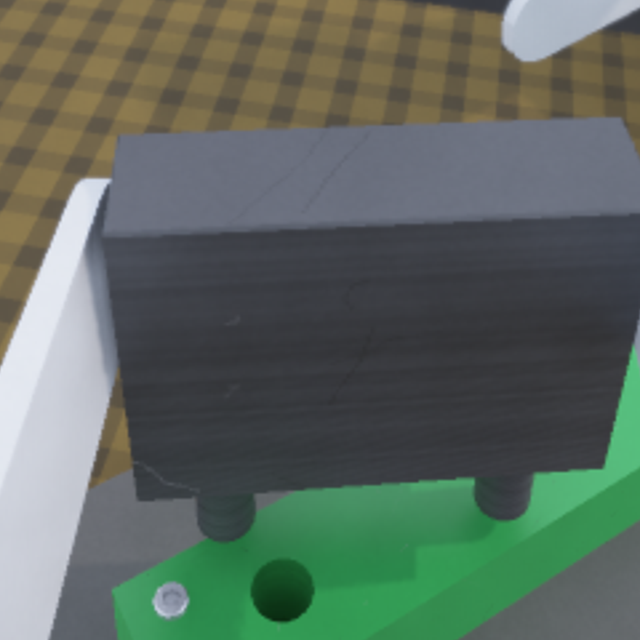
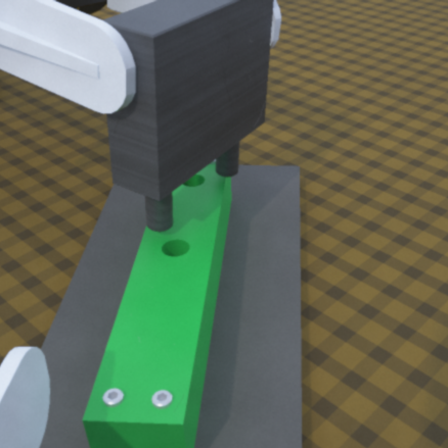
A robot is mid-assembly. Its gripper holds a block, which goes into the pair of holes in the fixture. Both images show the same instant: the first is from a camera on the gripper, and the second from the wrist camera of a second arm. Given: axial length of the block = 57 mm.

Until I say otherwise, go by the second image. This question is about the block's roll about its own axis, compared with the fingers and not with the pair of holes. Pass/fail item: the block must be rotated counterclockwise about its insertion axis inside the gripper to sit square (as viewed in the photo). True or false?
False

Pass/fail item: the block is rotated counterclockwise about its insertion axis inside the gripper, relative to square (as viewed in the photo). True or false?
True

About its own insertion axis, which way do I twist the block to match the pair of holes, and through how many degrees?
Counterclockwise, through 27 degrees.

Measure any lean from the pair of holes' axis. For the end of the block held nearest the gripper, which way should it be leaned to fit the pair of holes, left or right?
left

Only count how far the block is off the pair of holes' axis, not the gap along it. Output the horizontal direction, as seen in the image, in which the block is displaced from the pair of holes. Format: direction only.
right

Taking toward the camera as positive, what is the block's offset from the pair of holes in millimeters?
-3.6 mm
